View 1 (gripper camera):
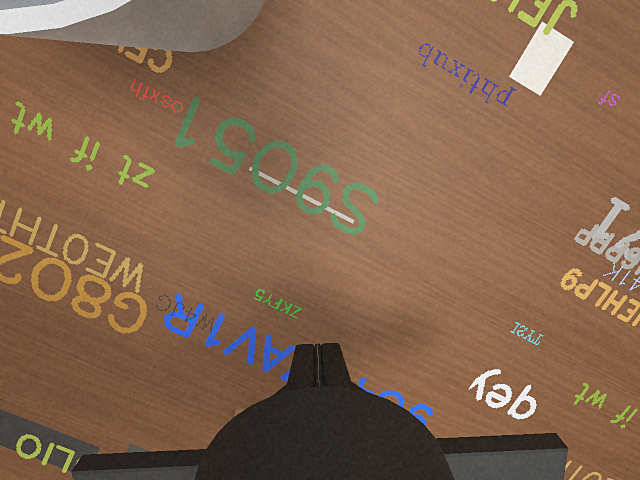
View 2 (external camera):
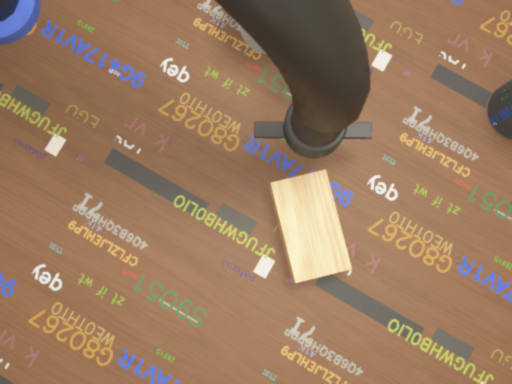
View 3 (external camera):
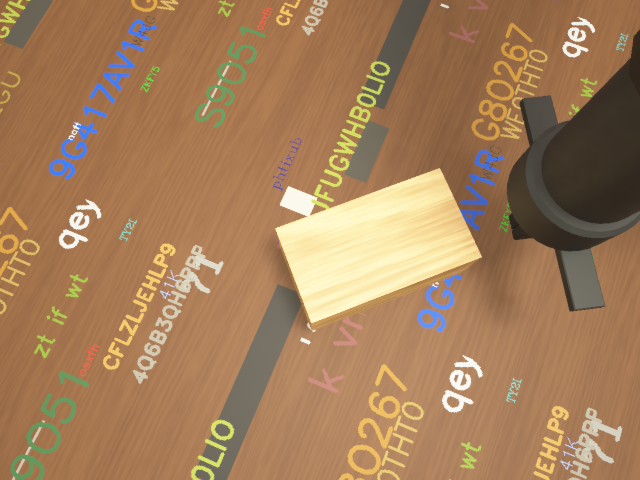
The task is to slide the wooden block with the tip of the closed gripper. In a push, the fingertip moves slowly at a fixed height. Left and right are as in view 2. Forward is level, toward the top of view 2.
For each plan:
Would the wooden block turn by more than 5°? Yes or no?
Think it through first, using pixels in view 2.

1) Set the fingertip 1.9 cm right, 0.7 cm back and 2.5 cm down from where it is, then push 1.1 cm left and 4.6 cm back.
Center of mass: [308, 226]
Path: [322, 151] to [313, 193]
Looking along the push, its line passes 0.2 cm right of the center of mass.
That leaves almost no lever to turn it.
Answer: No
